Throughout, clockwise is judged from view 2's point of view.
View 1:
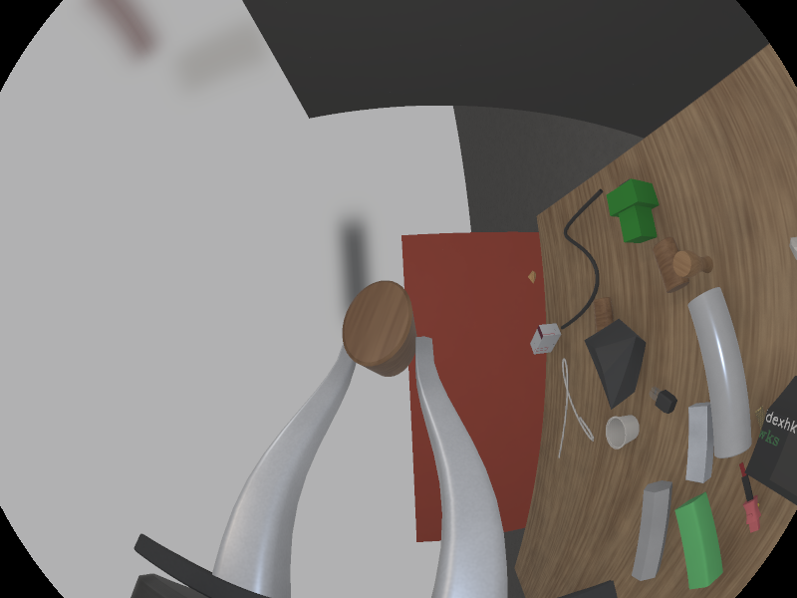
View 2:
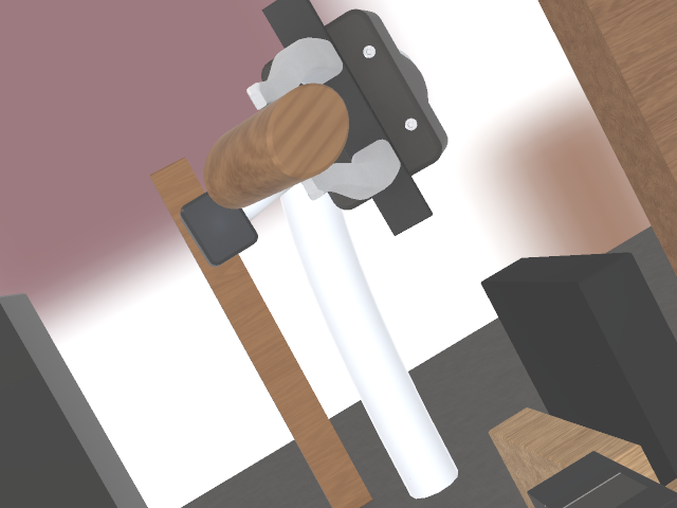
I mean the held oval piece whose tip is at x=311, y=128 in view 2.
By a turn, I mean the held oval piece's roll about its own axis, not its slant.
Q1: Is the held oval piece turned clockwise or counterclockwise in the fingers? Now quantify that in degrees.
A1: 19.1° counterclockwise
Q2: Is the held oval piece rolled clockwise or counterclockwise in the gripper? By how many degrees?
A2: 19.1° counterclockwise
